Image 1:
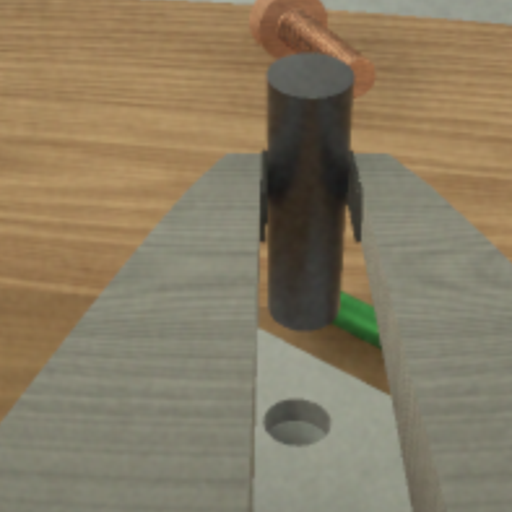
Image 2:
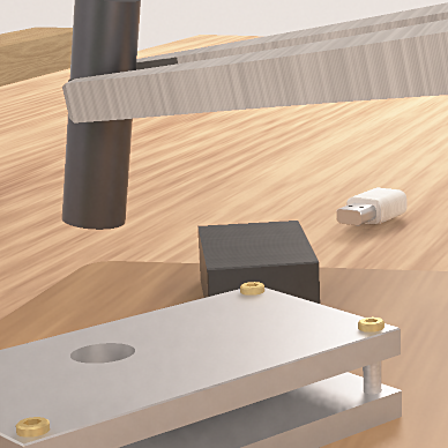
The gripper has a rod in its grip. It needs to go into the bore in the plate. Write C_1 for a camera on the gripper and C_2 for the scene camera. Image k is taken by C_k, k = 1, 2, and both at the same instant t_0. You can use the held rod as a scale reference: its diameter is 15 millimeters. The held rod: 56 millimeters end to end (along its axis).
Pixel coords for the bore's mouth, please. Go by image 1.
(297, 422)
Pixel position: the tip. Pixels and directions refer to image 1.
(303, 305)
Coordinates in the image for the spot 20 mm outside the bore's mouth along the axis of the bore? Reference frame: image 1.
(301, 357)
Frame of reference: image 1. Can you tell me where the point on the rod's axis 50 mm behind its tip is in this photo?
(309, 102)
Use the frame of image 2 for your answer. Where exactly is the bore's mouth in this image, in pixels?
(102, 353)
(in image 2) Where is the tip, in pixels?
(93, 220)
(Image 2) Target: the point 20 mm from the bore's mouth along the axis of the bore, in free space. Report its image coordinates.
(97, 276)
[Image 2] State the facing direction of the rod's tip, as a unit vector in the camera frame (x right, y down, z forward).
[-0.15, 0.95, 0.26]
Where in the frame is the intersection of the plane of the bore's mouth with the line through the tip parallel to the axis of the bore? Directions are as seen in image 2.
(102, 353)
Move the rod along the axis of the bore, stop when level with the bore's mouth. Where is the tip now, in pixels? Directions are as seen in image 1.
(297, 422)
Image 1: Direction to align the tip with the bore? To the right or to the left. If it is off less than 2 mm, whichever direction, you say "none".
none
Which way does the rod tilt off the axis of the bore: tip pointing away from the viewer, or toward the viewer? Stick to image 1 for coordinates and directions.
Away
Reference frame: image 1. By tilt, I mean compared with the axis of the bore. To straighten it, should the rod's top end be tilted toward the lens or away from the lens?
Away from the lens, 8.0 degrees.
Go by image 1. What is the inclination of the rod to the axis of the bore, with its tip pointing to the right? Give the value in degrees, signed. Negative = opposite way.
+0.9
